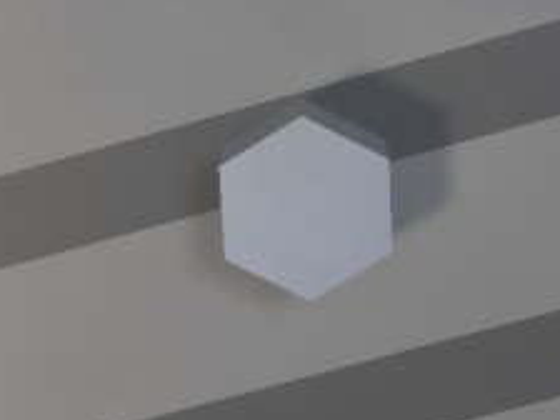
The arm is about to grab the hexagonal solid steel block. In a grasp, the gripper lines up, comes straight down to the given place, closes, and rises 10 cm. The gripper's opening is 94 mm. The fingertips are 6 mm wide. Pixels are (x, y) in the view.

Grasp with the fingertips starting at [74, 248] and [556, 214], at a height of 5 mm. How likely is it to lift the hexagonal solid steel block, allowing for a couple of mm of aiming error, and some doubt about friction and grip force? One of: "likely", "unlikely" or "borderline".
likely
